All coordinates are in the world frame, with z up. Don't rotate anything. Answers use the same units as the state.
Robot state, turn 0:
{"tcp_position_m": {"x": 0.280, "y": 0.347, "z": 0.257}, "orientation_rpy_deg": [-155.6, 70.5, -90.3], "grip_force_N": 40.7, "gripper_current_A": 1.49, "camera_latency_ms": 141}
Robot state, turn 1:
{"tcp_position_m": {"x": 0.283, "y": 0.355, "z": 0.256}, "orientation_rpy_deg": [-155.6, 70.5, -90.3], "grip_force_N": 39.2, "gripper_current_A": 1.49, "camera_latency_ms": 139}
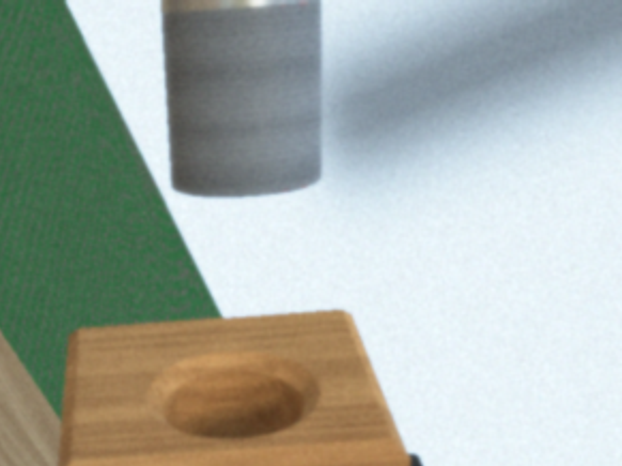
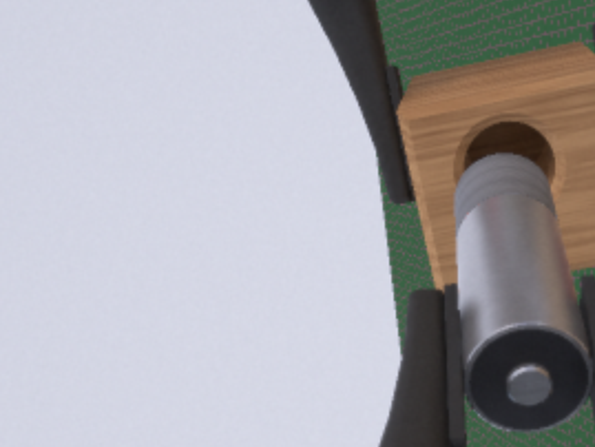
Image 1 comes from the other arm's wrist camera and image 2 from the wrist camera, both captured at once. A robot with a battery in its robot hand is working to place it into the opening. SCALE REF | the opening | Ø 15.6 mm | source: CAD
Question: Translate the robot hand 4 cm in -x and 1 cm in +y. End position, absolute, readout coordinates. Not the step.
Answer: {"x": 0.243, "y": 0.365, "z": 0.256}
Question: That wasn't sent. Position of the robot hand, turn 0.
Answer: {"x": 0.280, "y": 0.347, "z": 0.257}
